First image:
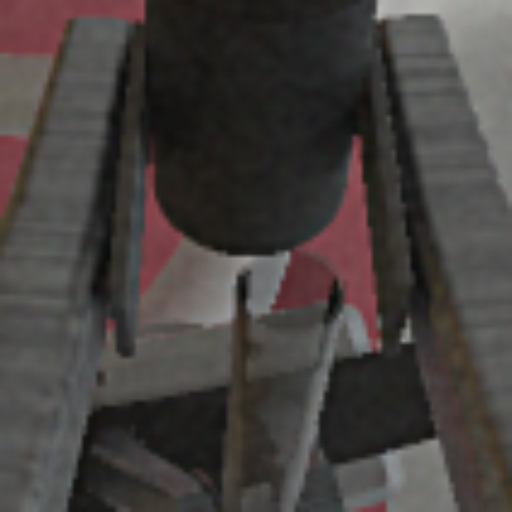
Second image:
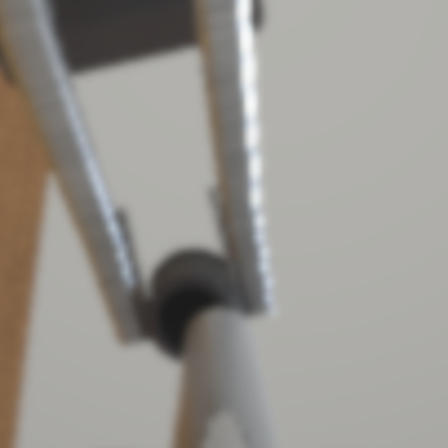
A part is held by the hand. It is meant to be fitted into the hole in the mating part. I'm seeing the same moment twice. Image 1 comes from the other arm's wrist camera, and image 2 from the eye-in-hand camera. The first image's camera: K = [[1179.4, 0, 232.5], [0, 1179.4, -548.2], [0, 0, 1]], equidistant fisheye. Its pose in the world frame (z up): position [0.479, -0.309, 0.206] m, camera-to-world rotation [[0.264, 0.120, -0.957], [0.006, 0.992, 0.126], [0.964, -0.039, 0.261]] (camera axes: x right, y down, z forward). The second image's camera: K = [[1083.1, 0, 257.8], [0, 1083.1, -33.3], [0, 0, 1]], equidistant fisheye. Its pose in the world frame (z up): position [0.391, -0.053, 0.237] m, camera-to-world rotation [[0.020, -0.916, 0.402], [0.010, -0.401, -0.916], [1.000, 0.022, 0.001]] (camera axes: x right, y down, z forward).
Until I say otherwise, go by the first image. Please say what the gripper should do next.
Shift the part 4.6 mm left and 1.2 mm towards the camera. Then push it straight in.
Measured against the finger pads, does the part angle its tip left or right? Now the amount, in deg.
0°
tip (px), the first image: (290, 291)
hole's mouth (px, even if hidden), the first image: (249, 179)
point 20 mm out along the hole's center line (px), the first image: (242, 286)
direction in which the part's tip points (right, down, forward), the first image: [0.02, -0.93, -0.37]
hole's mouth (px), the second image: (191, 320)
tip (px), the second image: (220, 342)
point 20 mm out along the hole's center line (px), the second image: (189, 342)
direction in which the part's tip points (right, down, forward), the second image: [-0.04, 0.15, 0.99]
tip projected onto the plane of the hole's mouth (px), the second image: (219, 318)
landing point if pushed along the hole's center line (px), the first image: (306, 172)
